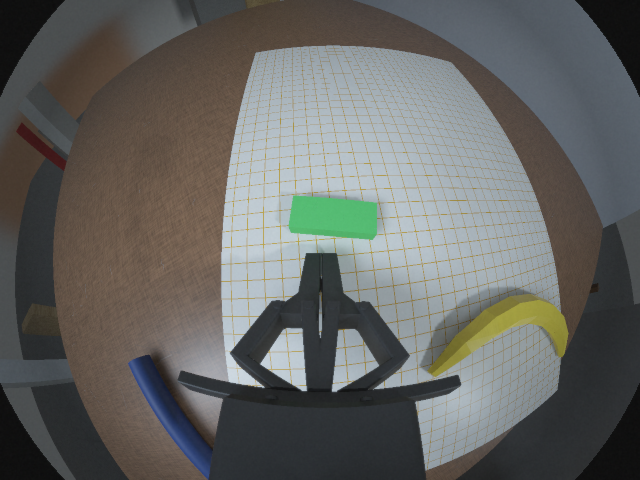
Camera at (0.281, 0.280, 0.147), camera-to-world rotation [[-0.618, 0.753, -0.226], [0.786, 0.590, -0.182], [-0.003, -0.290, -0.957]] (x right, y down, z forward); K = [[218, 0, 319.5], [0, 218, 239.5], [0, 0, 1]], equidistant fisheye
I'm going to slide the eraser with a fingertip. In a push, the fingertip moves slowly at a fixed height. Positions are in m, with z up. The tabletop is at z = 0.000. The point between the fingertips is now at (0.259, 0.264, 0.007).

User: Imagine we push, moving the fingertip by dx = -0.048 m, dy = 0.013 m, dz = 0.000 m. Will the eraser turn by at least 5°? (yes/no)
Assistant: yes

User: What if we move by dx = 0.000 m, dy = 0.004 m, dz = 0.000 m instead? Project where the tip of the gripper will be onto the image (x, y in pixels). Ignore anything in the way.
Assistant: (326, 265)

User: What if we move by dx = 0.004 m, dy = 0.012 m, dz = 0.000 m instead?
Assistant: (333, 277)
